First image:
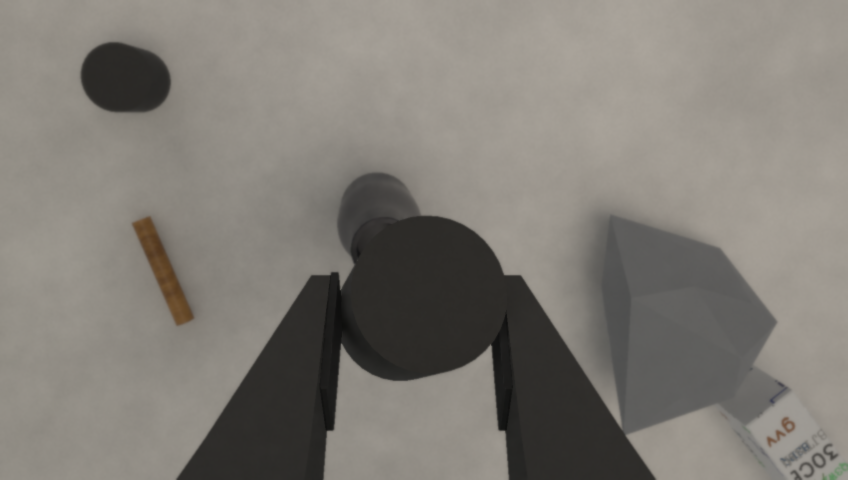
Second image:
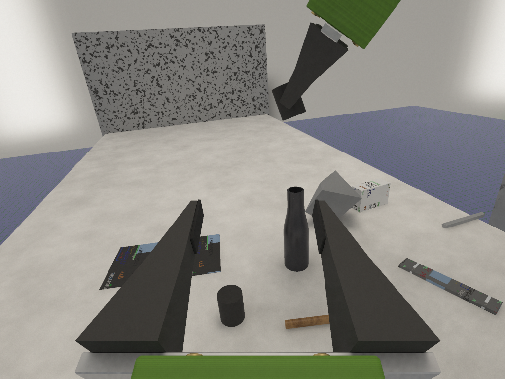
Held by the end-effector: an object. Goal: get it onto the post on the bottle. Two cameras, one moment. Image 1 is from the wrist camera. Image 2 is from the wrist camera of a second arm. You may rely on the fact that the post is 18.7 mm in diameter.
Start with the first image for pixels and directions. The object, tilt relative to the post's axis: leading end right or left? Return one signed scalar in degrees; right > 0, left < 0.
-6
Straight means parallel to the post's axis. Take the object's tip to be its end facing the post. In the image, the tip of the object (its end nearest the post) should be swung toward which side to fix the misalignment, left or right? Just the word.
right
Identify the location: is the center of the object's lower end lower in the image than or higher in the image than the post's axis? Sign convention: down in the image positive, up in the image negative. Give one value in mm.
-0.5
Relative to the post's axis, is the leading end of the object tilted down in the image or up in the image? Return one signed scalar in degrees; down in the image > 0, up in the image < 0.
20
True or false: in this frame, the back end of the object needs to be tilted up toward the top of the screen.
False
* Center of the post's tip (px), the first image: (384, 250)
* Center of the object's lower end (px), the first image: (400, 315)
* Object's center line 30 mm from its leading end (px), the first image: (430, 293)
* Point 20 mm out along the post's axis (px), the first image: (386, 262)
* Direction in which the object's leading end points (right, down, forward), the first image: [-0.17, 0.20, 0.96]
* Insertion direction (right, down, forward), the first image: [-0.07, -0.15, 0.99]
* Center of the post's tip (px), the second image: (295, 189)
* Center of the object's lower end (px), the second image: (294, 116)
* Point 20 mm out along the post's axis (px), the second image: (295, 172)
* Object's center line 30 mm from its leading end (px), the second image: (283, 85)
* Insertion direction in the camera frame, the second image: [0.07, 0.91, 0.42]
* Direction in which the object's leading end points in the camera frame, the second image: [0.37, 0.91, 0.20]
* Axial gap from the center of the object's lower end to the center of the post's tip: 78.1 mm
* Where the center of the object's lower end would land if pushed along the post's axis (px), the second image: (295, 189)
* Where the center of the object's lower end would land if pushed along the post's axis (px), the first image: (387, 248)
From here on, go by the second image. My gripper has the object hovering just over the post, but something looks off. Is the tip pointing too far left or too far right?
Too far right.
